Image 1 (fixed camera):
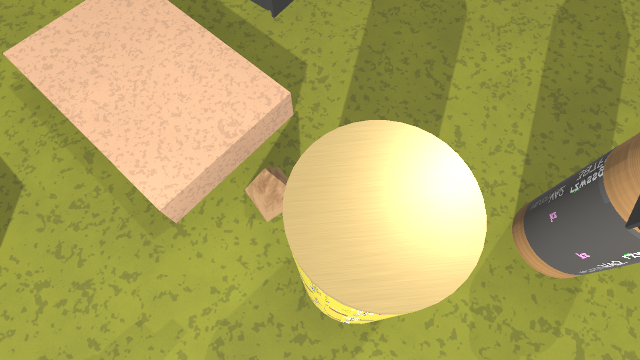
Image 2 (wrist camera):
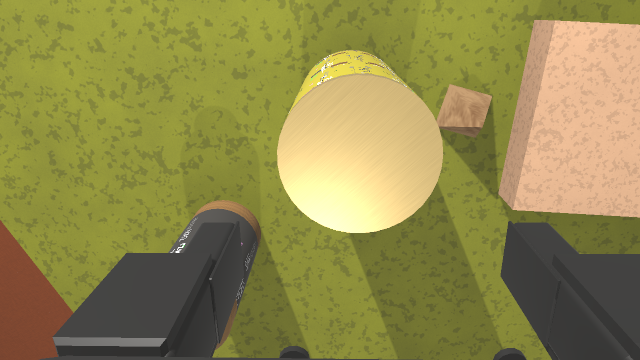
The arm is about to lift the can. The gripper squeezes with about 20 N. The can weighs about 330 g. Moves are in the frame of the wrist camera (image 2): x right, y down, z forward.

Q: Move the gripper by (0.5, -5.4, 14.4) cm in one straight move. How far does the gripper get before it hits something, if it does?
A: About 10.8 cm

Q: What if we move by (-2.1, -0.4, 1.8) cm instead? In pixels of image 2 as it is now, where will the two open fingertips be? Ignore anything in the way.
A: (189, 228) and (418, 228)

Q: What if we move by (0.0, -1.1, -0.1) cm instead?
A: (241, 210) and (505, 210)

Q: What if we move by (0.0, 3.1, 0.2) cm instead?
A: (242, 350) and (501, 353)

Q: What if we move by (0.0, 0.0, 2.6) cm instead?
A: (254, 237) and (472, 237)
